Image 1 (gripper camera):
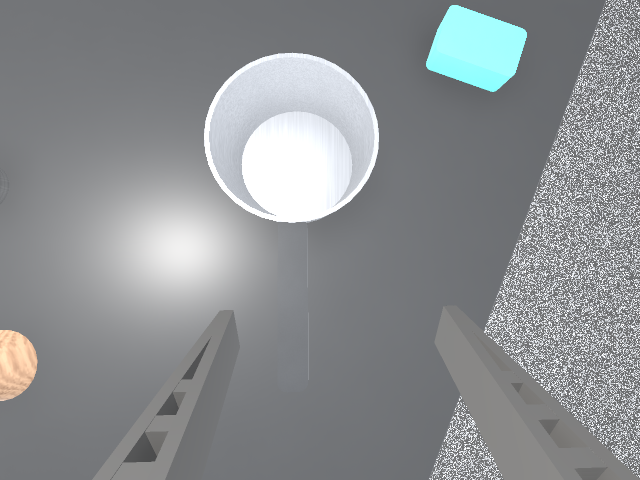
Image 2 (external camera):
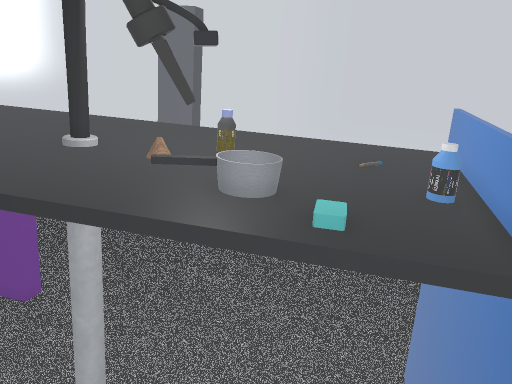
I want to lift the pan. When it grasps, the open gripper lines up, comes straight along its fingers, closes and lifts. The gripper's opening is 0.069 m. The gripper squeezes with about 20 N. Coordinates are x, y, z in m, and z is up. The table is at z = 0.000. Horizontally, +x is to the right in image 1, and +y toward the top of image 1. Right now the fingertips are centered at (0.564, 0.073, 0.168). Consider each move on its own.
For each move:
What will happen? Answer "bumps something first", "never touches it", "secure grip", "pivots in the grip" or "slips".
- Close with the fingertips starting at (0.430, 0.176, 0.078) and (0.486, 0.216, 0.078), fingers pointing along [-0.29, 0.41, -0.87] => never touches it
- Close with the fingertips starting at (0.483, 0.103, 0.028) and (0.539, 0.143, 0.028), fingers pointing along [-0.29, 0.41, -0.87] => bumps something first
